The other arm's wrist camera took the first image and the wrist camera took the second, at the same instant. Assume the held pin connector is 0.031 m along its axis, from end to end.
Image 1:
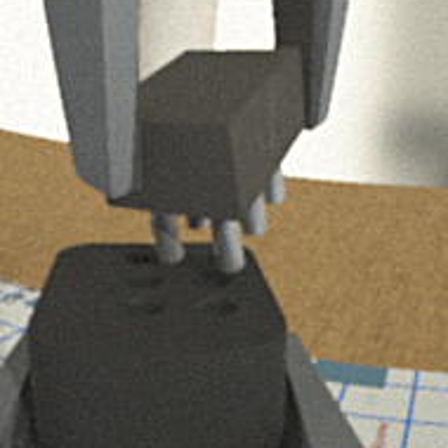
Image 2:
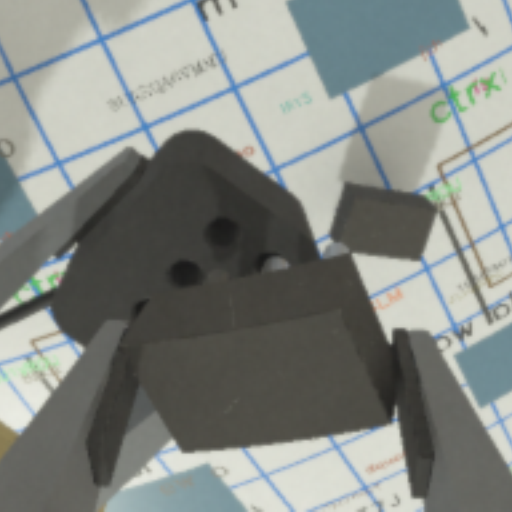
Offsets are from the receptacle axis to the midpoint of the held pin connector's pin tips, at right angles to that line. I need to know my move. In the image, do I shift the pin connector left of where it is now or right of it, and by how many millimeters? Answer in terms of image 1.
Left of it, 8.9 mm

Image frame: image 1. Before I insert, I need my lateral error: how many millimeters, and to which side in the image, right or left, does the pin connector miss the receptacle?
8.9 mm, right

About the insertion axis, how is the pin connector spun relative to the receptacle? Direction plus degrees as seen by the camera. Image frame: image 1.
CW 30.1°

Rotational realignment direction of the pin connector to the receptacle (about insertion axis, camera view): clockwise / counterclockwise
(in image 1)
counterclockwise

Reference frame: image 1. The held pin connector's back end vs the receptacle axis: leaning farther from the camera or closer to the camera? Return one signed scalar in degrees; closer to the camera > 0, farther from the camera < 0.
14.5

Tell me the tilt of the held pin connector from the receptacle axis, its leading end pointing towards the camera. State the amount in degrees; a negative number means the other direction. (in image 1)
-14.5

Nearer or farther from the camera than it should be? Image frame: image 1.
farther

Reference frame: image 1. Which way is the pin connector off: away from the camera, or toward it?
away

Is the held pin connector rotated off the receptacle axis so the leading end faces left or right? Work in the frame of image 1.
right

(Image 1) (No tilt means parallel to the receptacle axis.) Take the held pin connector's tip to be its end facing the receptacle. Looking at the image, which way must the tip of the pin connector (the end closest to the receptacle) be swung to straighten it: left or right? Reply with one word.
left

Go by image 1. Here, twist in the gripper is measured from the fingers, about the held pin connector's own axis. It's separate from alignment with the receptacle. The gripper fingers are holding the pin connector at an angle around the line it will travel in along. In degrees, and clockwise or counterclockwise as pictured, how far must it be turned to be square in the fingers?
21.8 degrees, clockwise

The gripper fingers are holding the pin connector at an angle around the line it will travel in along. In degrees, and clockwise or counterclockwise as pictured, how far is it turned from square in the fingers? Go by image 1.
21.8 degrees, counterclockwise
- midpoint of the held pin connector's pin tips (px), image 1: (225, 226)
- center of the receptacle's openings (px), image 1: (177, 279)
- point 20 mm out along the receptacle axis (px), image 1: (176, 173)
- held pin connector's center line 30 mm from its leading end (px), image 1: (203, 85)
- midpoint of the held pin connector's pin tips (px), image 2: (288, 292)
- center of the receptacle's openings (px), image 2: (209, 291)
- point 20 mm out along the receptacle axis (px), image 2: (209, 341)
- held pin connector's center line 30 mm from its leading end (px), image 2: (254, 386)
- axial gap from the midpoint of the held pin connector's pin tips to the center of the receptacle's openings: 6.3 mm
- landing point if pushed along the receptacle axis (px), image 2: (284, 278)
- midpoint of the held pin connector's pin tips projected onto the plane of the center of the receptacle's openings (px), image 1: (225, 256)

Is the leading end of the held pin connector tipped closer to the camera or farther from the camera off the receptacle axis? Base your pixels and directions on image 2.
closer

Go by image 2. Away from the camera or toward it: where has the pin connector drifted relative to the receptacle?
Toward it

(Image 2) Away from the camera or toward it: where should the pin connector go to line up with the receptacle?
Away from it
